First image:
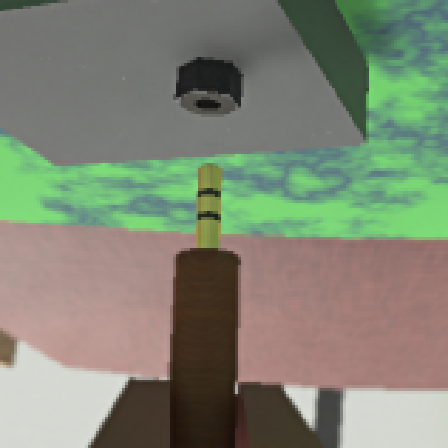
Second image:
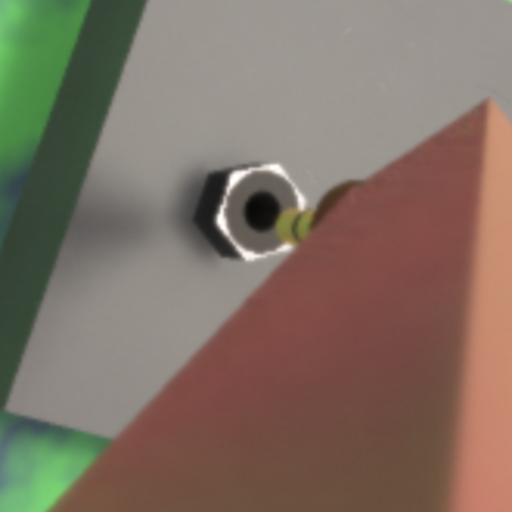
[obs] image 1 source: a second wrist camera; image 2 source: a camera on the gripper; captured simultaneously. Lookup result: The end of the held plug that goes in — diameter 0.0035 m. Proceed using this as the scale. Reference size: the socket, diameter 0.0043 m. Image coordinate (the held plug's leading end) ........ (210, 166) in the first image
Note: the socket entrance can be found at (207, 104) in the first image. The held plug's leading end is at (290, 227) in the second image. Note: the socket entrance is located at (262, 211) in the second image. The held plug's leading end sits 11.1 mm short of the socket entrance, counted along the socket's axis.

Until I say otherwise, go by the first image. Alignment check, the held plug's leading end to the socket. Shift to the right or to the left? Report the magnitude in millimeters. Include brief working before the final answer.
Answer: Tip at (210, 166), socket at (207, 104)
Gap along the axis ≈ 11.1 mm
Pushed straight in, it lands at (216, 97)
Its miss has a component of 8.0 px to the right
Scale that way ≈ 6.49 px/mm
Offset = 8.0 / 6.49 = 1.2 mm
So: 1.2 mm left

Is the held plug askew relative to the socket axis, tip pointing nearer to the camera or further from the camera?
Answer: further

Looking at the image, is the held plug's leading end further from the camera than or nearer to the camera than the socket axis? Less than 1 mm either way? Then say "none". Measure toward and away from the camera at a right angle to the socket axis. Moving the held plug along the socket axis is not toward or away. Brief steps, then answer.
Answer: The first image: tip at (210, 166), socket at (207, 104)
The second image: tip at (290, 227), socket at (262, 211)
Let g be the gap along the axis, d the offset away from the first image's camera, and s the offset to the right in the first image
s ≈ 1.2 mm
In the first image it looks 9.1 mm out along the axis: 0.92 g + 0.4 d = 9.1
In the second image it looks 1.3 mm across the axis (down is positive): -0.77 d - 0.64 s = 1.3
Solving: g = 11.1 mm, d = -2.7 mm
So: nearer

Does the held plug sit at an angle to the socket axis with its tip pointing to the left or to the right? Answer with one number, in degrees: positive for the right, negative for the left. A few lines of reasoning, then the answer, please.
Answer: Tip at (210, 166)
30 mm back along its center line: (203, 369)
If it were straight, that would be at (191, 369)
The difference has a component of 11.8 px to the right
At about 7.35 px/mm, that's 11.8 / 7.35 = 1.6 mm
Its back end leans asin(1.6 / 30) = 3° that way, so its tip points to the left
So: -3
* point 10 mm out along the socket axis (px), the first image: (202, 164)
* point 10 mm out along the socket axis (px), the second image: (310, 214)
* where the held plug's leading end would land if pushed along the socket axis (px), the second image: (237, 223)

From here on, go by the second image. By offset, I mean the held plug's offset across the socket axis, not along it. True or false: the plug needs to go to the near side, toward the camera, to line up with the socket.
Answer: False

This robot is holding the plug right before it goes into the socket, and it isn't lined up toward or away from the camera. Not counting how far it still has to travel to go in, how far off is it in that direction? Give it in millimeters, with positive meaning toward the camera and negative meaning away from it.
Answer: +2.7 mm
